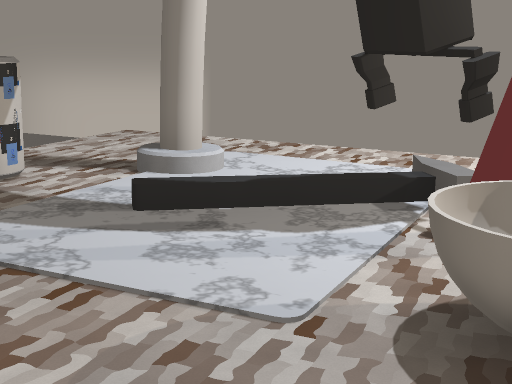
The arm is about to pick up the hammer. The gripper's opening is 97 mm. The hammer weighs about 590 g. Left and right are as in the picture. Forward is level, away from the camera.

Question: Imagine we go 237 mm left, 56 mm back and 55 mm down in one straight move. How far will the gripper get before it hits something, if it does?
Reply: All the way
